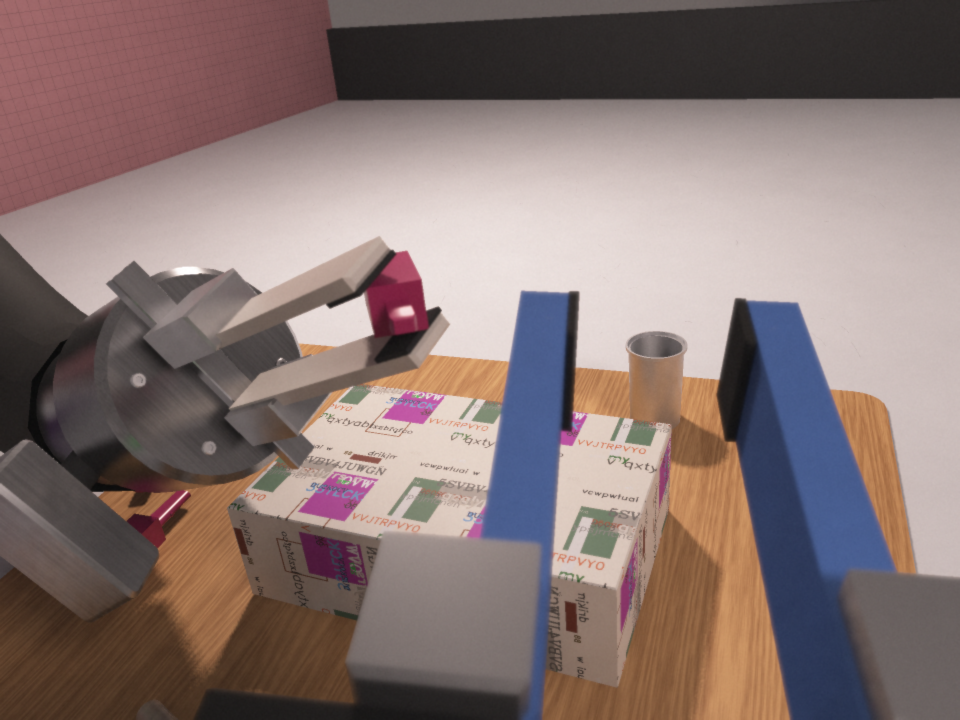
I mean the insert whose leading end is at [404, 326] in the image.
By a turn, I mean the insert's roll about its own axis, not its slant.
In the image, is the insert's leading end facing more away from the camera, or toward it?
toward
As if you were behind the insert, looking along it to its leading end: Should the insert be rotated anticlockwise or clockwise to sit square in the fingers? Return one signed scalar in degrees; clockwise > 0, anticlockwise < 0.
+30
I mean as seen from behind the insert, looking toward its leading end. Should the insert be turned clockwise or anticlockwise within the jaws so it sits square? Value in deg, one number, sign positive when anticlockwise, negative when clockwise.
-30
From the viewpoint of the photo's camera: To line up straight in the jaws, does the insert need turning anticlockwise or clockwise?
anticlockwise
